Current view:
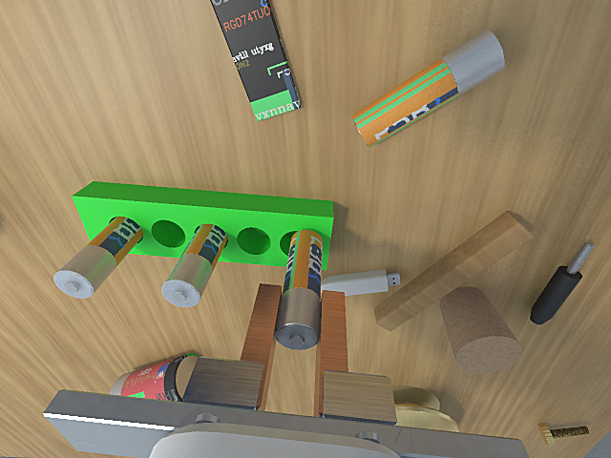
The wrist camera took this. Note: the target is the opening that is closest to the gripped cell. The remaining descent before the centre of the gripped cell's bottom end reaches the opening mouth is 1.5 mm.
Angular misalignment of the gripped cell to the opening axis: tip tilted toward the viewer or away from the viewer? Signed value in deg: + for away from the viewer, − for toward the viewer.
-2
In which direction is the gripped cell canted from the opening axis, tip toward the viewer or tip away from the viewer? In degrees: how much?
toward, 2°
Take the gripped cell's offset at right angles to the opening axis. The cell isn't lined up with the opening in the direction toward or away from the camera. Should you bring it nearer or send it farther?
Farther
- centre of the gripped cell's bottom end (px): (306, 241)
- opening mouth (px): (296, 245)
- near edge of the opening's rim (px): (298, 231)
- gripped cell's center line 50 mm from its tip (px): (296, 338)
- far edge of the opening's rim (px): (295, 258)
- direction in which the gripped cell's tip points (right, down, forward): [0.07, -0.59, 0.81]
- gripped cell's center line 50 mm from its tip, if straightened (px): (298, 334)
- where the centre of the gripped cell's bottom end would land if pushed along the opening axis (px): (307, 240)
